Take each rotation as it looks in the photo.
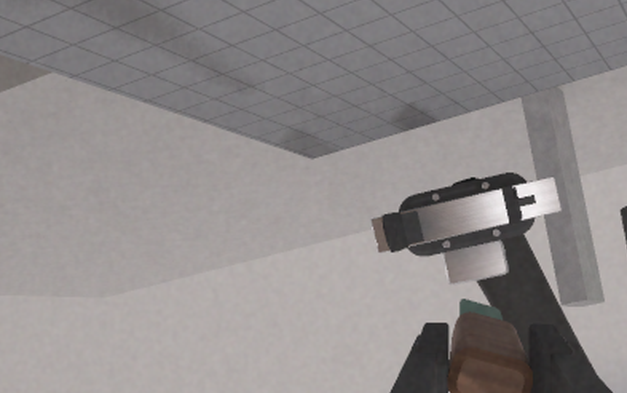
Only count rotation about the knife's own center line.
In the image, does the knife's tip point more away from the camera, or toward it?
away
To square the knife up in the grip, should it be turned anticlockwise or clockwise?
anticlockwise
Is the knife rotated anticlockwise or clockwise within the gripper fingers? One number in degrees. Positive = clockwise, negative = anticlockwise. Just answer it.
15
